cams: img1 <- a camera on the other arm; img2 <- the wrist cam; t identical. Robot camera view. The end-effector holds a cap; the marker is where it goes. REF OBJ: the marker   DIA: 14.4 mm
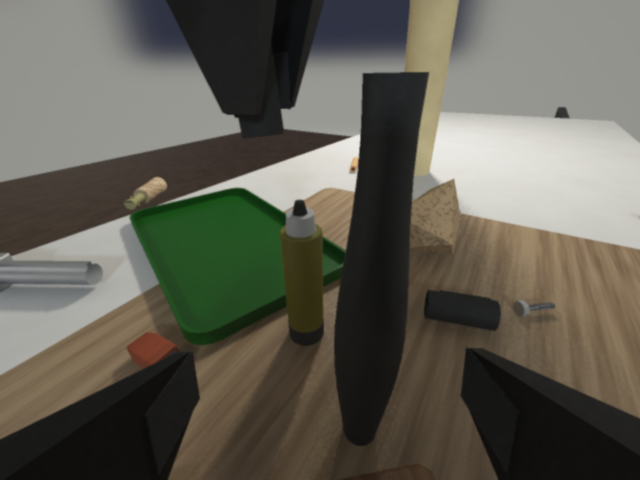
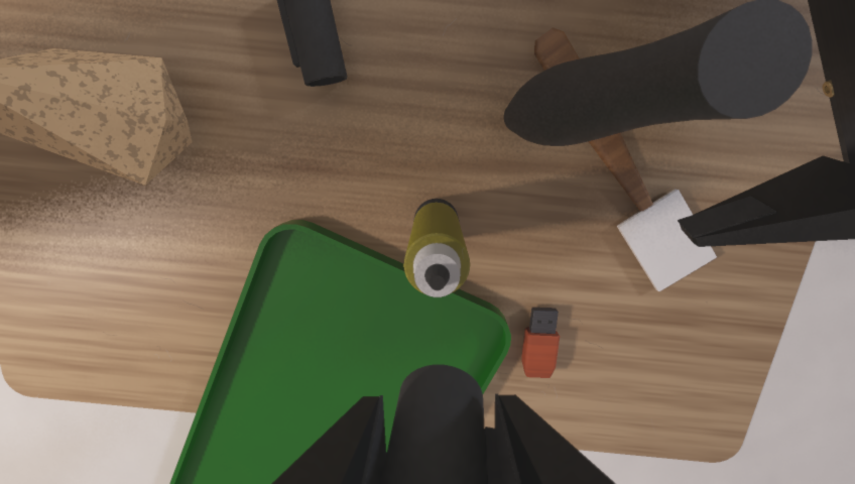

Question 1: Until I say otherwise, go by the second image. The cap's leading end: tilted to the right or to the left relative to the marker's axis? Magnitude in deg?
right, 4°
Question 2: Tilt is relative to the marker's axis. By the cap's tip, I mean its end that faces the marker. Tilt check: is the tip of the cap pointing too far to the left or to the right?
right
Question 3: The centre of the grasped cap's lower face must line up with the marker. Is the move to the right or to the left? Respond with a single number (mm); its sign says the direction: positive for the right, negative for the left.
0
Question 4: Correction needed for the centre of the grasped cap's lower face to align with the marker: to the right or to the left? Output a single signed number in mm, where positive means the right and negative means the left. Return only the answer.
0
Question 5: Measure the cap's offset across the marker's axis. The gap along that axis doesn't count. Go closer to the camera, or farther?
Closer.
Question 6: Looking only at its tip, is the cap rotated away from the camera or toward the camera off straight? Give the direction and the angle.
Toward the camera, 8°
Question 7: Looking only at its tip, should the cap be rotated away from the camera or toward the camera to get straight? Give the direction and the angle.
Away from the camera, 8°
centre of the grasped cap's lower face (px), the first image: (263, 135)
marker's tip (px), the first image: (299, 201)
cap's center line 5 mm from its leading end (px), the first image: (261, 123)
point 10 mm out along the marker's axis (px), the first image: (298, 179)
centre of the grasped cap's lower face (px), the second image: (441, 396)
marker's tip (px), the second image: (437, 283)
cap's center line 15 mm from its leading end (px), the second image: (436, 459)
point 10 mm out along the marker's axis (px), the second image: (437, 297)
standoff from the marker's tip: 27 mm
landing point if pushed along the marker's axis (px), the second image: (439, 335)
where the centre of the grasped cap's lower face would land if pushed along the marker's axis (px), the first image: (270, 196)
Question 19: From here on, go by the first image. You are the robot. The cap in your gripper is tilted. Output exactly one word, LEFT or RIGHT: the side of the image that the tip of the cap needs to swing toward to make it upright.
LEFT
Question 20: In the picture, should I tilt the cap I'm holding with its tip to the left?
Yes
